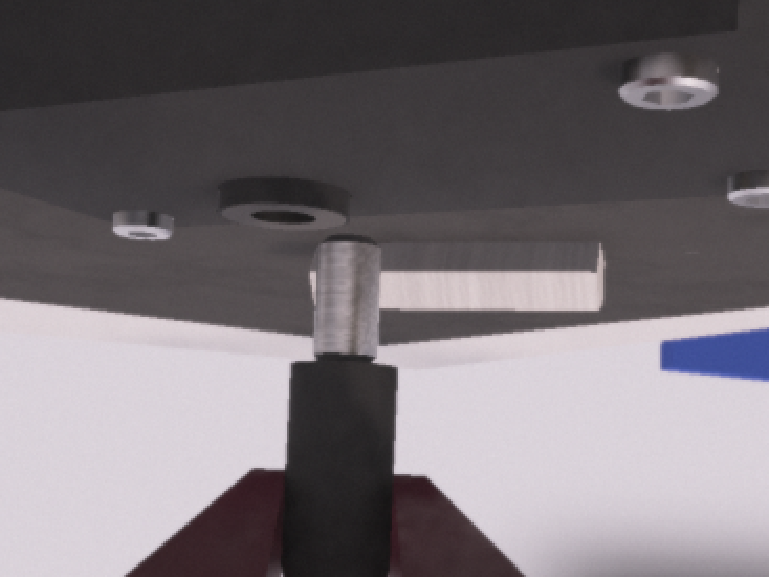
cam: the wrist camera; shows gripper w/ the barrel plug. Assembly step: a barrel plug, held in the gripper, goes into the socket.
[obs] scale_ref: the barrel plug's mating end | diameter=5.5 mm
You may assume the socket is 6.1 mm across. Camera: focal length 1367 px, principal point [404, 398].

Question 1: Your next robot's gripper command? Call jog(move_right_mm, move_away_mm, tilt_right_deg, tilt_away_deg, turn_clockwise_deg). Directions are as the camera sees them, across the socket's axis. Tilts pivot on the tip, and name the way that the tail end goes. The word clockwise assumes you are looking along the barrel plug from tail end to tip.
jog(-6.0, 10.1, 0, 0, 0)
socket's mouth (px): [283, 217]
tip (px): [350, 238]
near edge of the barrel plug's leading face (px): [351, 234]
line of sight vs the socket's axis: 79 degrees
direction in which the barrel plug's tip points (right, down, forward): [0.04, -1.00, 0.07]
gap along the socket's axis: 4 mm
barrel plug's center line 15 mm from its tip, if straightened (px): [342, 412]
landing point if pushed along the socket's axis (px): [352, 197]
